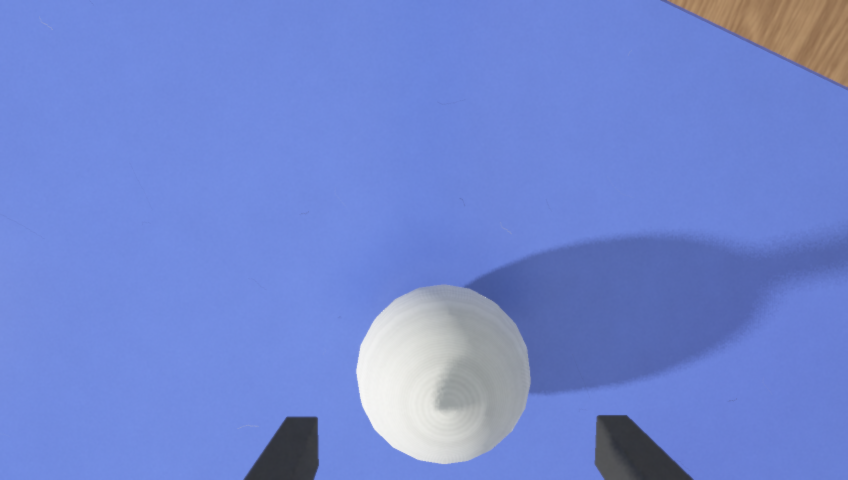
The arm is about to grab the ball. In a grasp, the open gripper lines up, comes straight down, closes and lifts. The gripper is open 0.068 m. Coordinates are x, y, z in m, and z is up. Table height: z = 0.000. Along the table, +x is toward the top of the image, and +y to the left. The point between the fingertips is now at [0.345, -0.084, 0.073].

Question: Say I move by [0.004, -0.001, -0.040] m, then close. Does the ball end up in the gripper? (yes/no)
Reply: yes

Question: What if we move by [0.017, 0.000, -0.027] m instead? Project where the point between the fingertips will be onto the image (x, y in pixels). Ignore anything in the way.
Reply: [450, 340]

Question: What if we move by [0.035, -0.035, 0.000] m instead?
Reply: [603, 299]

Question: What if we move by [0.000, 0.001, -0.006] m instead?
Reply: [453, 430]

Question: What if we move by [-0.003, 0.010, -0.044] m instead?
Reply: [415, 385]
